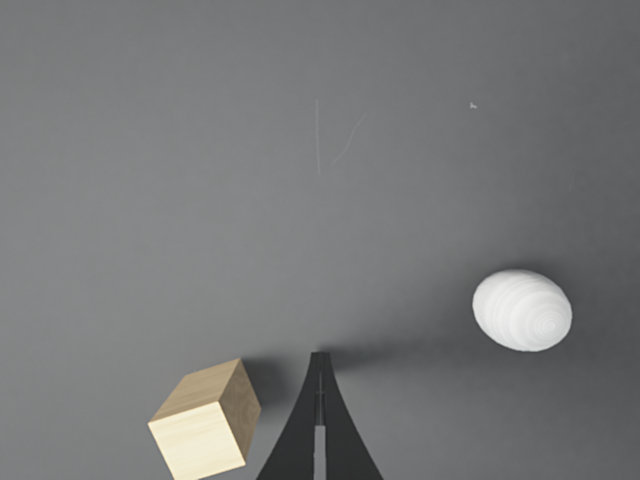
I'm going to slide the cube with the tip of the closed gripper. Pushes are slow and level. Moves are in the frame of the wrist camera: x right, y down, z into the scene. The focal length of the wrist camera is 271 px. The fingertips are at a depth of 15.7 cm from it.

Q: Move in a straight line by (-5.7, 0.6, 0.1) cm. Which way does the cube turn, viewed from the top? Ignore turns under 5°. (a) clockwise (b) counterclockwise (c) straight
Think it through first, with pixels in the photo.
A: The push goes from (320, 365) to (221, 373).
In the photo, it goes mostly left.
The center of mass is at (211, 415). Projected to the push's height, it's at (221, 397).
The push's line passes above the center of mass.
Pushing left, above the center of mass, turns it counterclockwise.
Answer: b
